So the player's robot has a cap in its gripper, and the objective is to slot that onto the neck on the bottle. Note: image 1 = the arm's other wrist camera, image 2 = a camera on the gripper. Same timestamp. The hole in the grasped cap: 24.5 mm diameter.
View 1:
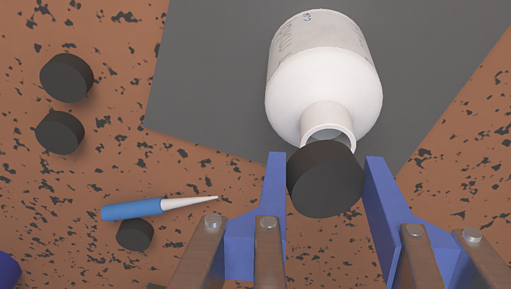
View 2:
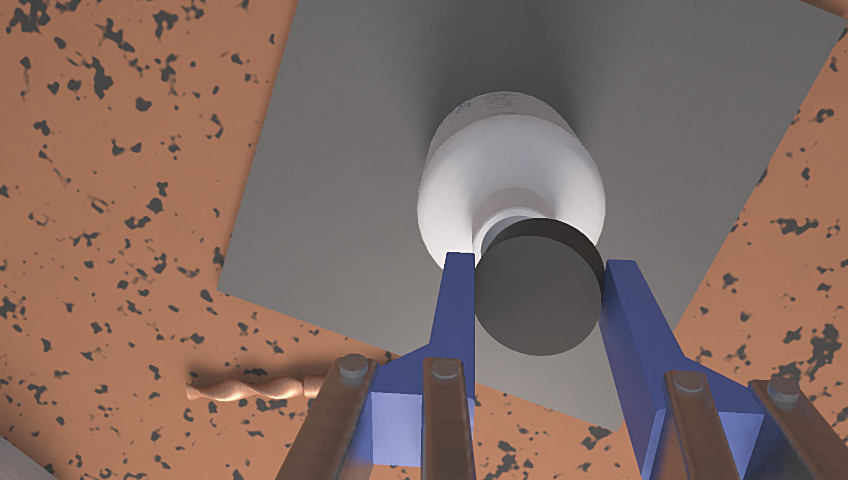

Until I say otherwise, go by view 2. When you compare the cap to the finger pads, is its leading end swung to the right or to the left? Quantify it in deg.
14.2 degrees right

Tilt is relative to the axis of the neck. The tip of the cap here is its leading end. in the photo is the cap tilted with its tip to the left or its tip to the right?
right

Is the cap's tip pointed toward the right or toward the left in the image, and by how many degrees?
Toward the right, 13.9°

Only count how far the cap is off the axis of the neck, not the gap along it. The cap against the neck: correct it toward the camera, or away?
toward the camera

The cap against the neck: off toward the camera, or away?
away

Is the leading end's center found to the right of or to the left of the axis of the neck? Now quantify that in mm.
4 mm right

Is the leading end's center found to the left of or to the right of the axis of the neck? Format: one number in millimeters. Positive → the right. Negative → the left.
+4
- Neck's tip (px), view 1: [328, 147]
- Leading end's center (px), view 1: [318, 169]
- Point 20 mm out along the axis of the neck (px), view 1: [332, 179]
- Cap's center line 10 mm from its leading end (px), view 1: [327, 186]
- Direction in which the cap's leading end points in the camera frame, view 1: [-0.18, -0.58, 0.79]
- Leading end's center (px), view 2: [542, 275]
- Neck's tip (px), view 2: [518, 251]
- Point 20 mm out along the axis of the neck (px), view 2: [524, 283]
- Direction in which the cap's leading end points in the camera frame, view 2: [0.30, -0.34, 0.89]
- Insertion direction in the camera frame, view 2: [0.06, -0.34, 0.94]
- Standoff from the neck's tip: 14 mm
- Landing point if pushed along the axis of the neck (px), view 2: [536, 252]
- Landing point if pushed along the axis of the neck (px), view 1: [316, 146]

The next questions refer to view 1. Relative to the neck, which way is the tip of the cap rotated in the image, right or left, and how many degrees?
Left, 14.2 degrees

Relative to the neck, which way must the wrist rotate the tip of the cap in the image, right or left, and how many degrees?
Right, 14.2 degrees
